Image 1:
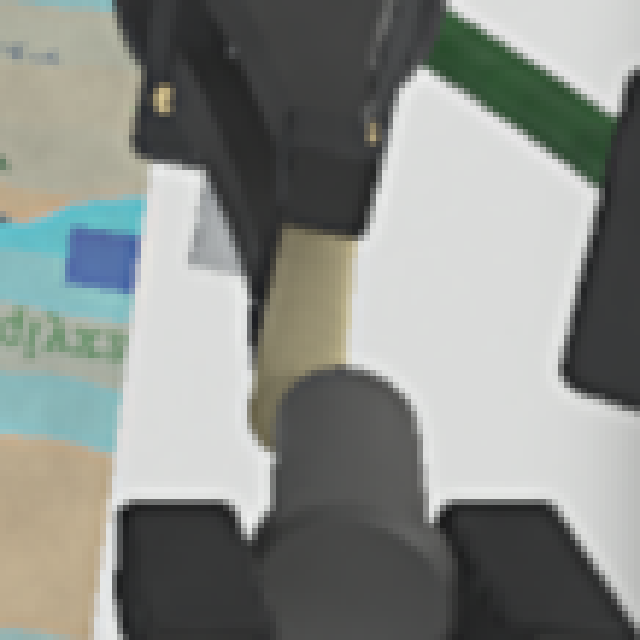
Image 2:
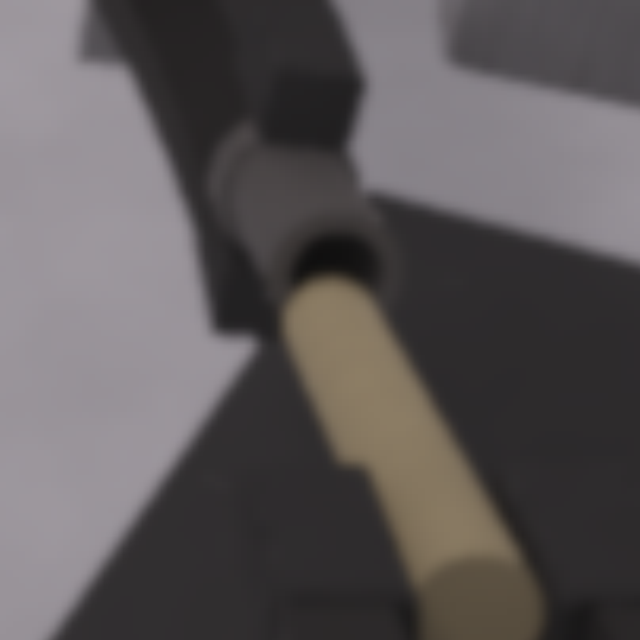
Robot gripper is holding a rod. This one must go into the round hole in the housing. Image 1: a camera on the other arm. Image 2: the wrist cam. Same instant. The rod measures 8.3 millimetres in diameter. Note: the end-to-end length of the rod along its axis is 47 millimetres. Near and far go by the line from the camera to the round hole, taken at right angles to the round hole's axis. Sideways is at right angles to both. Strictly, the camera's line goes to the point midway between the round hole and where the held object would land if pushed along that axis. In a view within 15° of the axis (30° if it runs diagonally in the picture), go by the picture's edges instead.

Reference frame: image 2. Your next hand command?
Swing the rod's tail end 3.8 deg farther from the camera, pivoting on its tip. Move the rod 3 mm right and 4 mm closer to the camera. Then guide it straight in.
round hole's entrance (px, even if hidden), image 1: (346, 430)
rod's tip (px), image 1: (294, 418)
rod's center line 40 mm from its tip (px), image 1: (318, 253)
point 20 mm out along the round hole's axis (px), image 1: (344, 325)
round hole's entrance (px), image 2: (336, 274)
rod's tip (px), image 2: (330, 323)
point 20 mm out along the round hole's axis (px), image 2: (397, 378)
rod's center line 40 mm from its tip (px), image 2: (447, 555)
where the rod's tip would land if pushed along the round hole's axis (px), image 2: (328, 319)
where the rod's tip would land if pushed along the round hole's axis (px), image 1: (293, 423)
